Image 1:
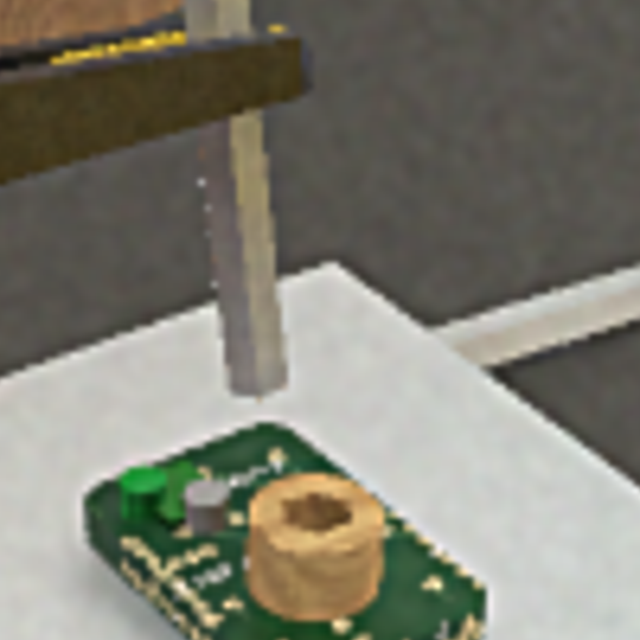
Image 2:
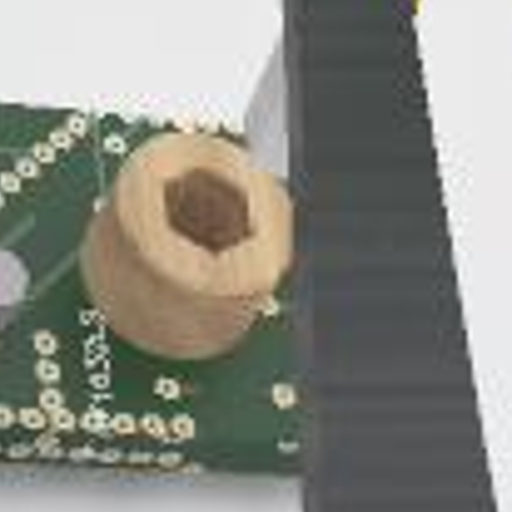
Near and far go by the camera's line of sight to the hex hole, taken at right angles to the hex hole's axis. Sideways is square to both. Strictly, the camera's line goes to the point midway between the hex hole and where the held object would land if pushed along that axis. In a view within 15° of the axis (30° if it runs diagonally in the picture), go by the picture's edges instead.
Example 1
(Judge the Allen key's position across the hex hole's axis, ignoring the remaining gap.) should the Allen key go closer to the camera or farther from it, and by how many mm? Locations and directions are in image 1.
farther from the camera, 3 mm
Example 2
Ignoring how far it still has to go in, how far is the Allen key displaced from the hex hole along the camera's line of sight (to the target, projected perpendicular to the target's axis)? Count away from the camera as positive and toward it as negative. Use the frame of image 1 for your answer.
-3 mm
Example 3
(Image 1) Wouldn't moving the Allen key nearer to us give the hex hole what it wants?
No
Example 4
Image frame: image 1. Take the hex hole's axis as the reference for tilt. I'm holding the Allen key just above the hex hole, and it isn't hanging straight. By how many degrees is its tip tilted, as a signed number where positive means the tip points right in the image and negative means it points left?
7°
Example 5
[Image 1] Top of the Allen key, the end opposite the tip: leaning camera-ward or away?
Away
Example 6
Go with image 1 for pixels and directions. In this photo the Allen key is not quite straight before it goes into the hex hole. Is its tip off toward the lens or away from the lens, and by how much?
Toward the lens, 3°
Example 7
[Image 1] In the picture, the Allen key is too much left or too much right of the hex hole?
Too much left
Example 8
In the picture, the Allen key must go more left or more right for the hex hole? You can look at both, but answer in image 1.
More right
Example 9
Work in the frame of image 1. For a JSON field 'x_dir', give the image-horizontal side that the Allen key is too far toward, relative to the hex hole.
left
